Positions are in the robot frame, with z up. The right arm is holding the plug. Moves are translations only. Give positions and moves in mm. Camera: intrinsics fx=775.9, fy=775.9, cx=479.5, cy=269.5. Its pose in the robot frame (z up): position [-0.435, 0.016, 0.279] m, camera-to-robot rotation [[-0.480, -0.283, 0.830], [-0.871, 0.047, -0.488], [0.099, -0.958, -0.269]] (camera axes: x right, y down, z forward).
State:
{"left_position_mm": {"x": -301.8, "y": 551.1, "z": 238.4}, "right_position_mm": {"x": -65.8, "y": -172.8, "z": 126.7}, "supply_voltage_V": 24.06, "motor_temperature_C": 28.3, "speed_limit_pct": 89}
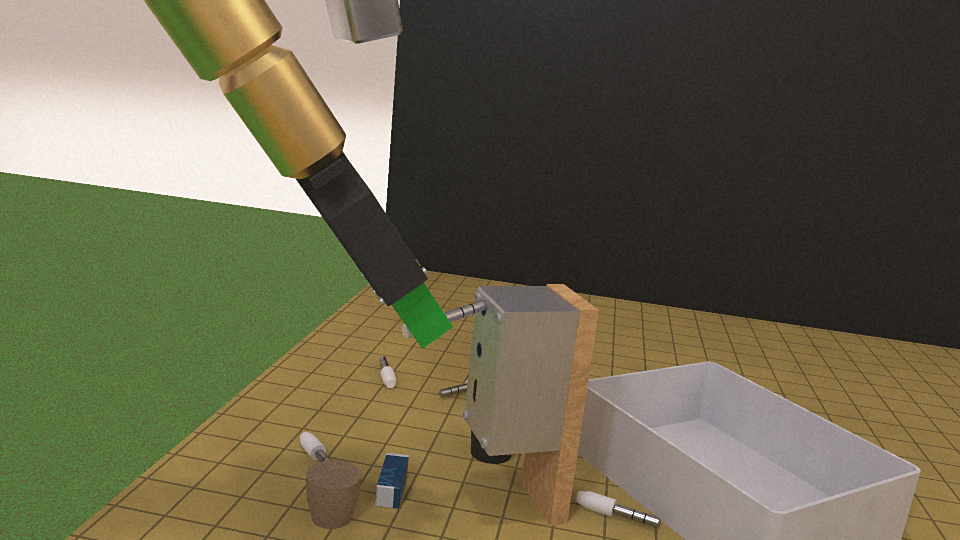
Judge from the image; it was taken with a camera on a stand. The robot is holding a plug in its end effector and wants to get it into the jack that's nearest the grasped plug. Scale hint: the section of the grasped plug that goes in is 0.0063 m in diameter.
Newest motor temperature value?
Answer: 28.3 C

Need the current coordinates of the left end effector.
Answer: {"x": -301.8, "y": 551.1, "z": 238.4}
